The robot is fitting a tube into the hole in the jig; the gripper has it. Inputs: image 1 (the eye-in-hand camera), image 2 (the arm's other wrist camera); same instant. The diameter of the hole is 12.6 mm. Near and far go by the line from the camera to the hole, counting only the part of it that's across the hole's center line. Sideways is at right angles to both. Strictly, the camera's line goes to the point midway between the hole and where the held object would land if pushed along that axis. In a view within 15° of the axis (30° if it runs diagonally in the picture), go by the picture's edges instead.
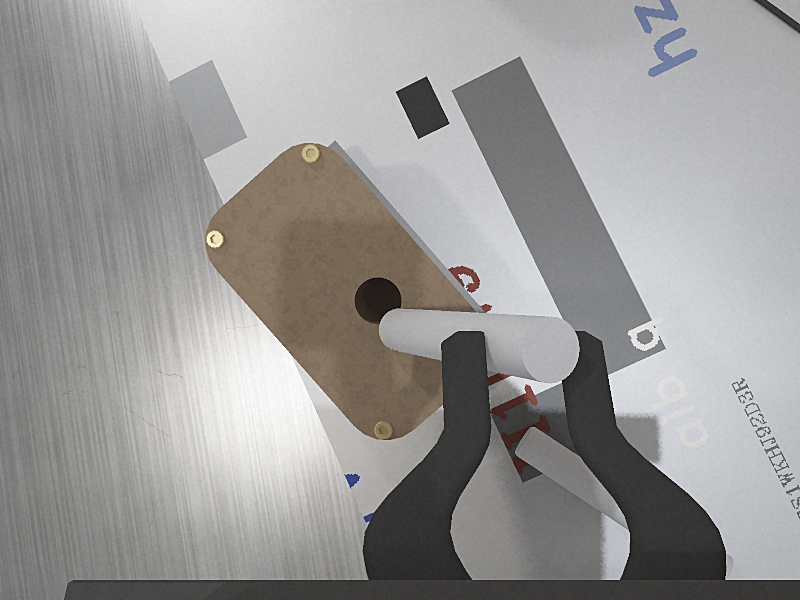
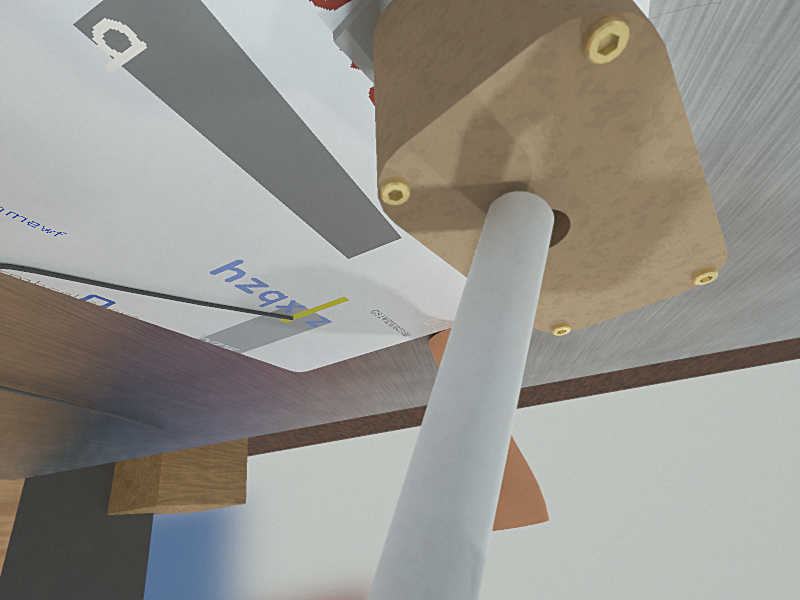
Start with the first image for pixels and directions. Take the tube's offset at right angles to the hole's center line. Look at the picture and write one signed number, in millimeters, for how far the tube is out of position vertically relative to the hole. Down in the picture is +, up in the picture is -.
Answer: +7.5 mm
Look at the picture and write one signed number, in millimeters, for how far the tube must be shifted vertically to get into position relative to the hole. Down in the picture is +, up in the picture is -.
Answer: -7.5 mm
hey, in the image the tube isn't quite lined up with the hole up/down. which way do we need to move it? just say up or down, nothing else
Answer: up
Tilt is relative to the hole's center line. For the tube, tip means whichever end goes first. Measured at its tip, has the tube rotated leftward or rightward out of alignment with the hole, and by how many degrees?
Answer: Leftward, 21.9°
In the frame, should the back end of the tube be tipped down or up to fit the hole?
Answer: down
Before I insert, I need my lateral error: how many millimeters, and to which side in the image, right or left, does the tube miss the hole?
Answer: 5.3 mm, right
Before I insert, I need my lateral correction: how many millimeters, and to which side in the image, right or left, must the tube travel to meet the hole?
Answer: 5.3 mm, left
